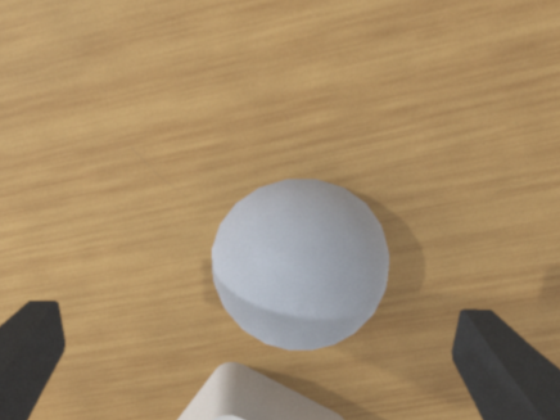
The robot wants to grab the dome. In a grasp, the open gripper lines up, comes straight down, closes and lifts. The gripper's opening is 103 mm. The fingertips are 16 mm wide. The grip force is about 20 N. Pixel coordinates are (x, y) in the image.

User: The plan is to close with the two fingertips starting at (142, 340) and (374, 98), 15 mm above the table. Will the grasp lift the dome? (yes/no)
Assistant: no
